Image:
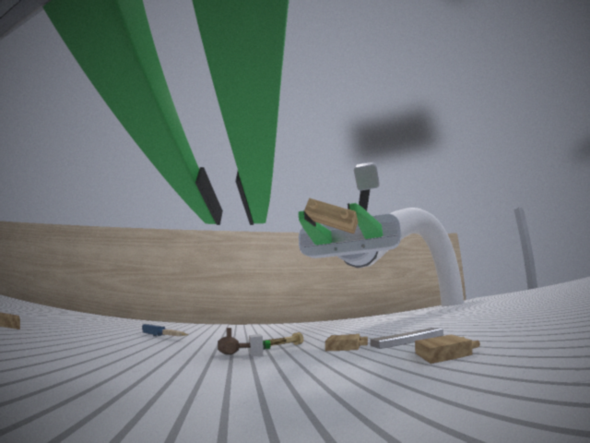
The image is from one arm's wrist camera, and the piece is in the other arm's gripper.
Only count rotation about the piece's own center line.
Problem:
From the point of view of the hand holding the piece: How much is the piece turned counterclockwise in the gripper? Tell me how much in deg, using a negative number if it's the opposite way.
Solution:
24
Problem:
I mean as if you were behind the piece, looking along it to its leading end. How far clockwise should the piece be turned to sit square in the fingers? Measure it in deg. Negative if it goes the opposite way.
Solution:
24
